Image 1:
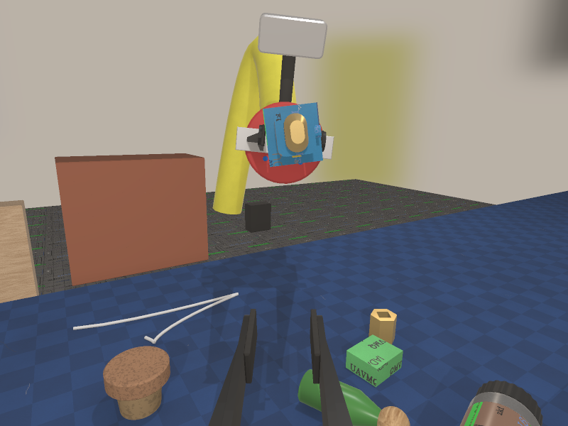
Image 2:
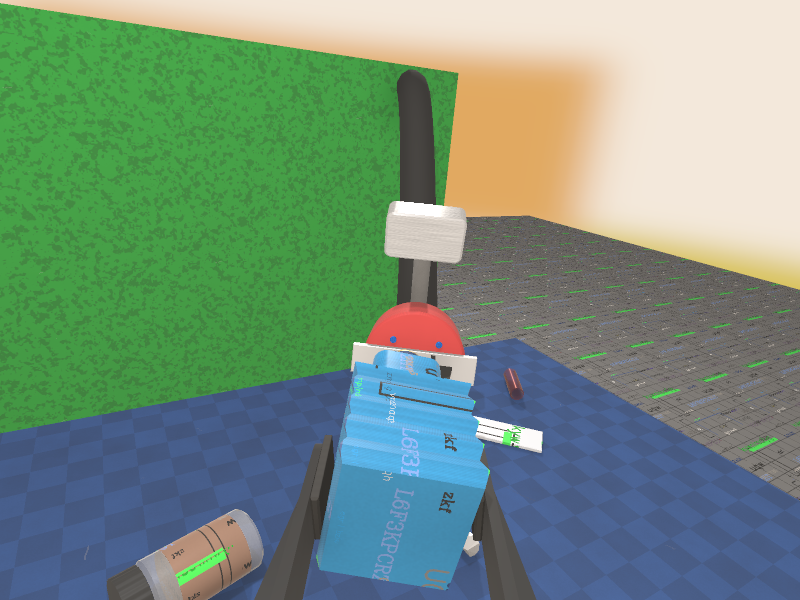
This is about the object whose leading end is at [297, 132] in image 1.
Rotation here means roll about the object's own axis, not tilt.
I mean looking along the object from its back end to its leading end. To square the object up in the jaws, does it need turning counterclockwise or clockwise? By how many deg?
12° counterclockwise

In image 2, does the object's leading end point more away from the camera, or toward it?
away
